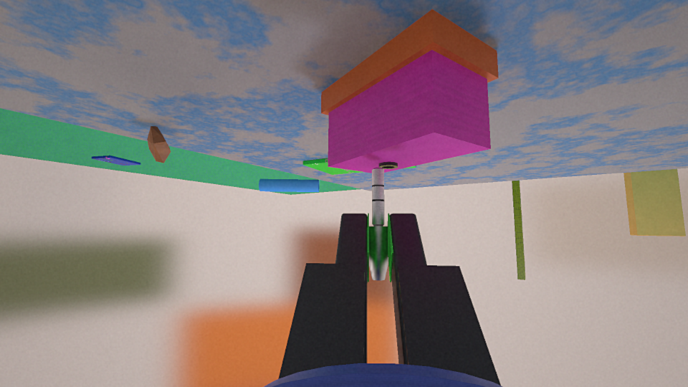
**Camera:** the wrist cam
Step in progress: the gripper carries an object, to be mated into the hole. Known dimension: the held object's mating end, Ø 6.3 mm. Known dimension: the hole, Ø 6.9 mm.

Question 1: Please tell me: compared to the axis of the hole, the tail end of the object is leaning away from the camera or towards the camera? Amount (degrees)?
0°
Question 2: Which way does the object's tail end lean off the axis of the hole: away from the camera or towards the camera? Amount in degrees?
0°
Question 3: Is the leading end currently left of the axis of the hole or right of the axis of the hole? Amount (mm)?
5.4 mm left
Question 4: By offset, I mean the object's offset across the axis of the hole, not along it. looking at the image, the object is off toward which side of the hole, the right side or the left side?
the left side
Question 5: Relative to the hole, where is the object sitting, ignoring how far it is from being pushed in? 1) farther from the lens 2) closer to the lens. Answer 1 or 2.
2
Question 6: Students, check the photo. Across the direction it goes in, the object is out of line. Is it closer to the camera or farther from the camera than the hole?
Closer
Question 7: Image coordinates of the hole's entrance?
(388, 167)
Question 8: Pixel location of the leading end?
(377, 168)
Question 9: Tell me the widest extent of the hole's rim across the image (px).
13
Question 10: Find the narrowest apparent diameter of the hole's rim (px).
3
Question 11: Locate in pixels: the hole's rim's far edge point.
(388, 168)
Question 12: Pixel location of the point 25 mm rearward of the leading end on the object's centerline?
(378, 216)
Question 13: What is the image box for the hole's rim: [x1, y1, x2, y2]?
[381, 165, 394, 168]
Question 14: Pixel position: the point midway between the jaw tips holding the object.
(378, 227)
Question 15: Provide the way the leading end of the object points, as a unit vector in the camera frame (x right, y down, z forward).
[0.01, -0.99, 0.12]
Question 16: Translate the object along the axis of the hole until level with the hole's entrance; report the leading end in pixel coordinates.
(377, 163)
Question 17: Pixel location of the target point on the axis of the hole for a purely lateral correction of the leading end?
(388, 171)
